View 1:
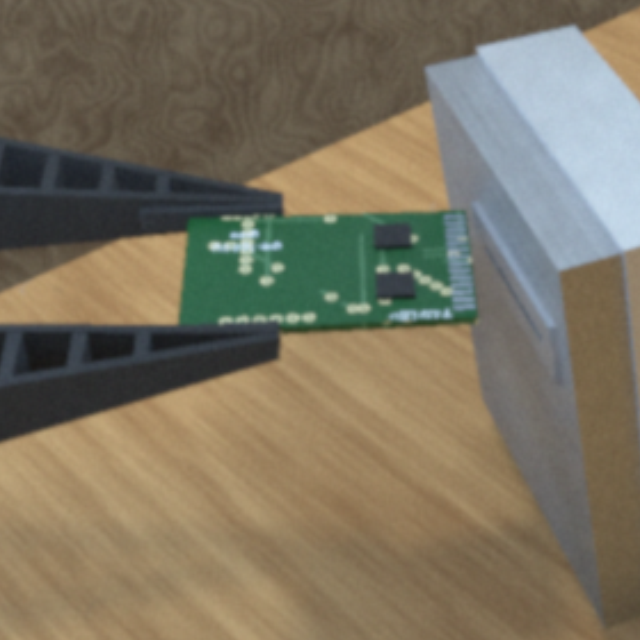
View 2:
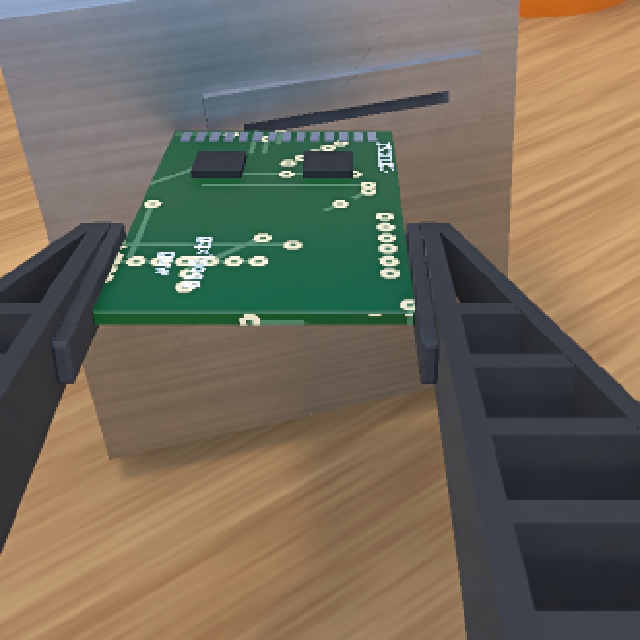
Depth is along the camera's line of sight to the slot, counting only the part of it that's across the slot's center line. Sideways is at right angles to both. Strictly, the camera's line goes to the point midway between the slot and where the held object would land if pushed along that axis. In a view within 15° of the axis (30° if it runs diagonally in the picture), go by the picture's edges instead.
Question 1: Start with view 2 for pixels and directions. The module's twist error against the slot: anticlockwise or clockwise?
The twist error is clockwise.
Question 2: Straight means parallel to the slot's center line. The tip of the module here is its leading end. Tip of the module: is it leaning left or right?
Right.
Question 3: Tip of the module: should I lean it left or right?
Left.
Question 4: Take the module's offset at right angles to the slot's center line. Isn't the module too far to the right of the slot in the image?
No
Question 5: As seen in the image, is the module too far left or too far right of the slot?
Too far left
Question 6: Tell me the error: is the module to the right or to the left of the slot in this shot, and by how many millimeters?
To the left, 10.0 millimeters
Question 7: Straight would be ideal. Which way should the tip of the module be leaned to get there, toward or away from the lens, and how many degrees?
Toward the lens, 11°
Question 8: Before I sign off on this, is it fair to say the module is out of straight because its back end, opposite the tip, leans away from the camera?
No
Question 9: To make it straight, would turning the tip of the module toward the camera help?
Yes
